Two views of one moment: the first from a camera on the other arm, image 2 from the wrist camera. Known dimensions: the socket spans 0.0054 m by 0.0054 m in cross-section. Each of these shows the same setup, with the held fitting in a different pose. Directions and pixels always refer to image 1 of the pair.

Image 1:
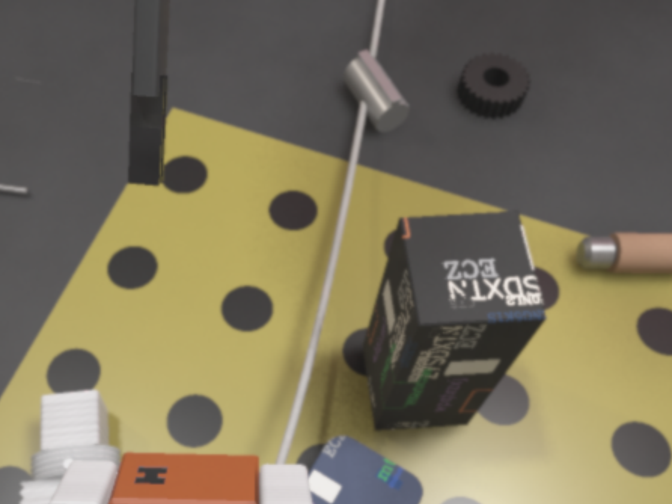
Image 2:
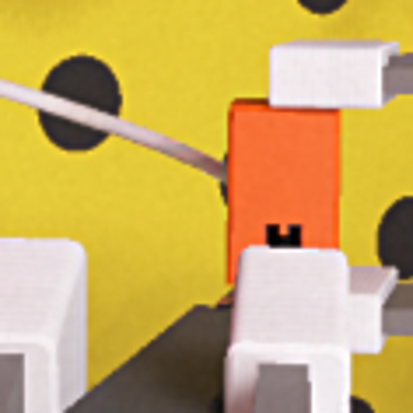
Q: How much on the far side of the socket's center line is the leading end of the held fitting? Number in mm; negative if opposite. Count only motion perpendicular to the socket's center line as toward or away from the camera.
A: +0.9
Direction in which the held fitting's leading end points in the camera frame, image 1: [-0.08, 0.93, 0.36]
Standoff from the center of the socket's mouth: 55.2 mm

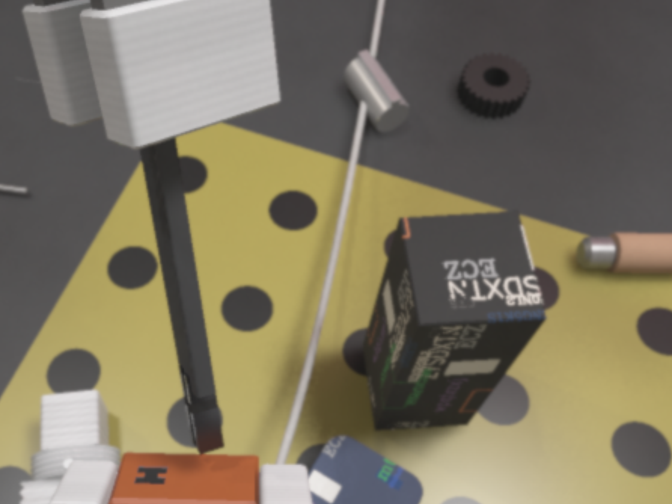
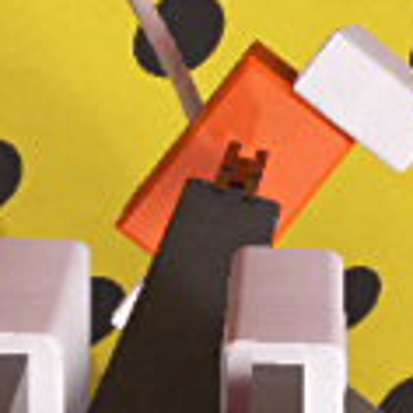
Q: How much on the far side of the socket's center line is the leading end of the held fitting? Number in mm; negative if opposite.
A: +0.2
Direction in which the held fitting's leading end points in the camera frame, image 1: [0.12, 0.89, 0.44]
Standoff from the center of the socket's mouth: 6.1 mm

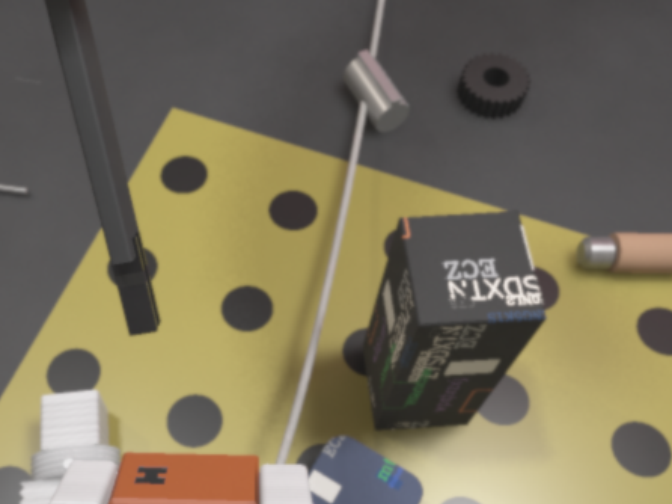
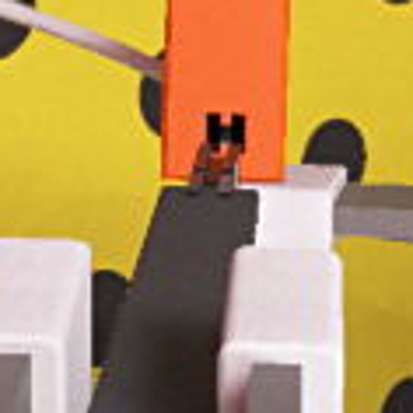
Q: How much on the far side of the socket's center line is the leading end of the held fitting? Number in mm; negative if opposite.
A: 0.0
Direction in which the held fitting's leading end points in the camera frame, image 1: [0.18, 0.92, 0.35]
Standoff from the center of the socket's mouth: 30.1 mm

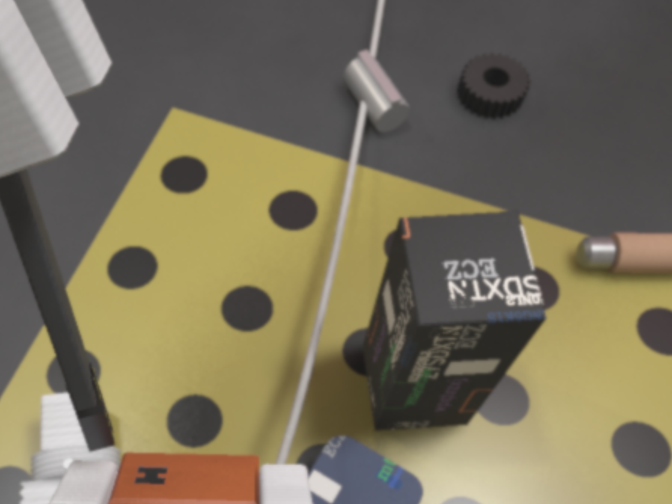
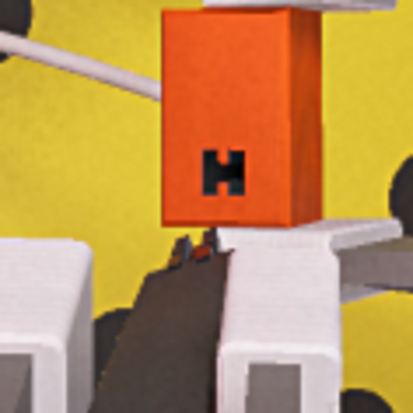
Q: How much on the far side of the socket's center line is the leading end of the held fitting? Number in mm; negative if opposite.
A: +1.9
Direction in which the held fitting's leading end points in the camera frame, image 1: [0.11, 0.76, 0.64]
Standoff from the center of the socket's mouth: 7.4 mm
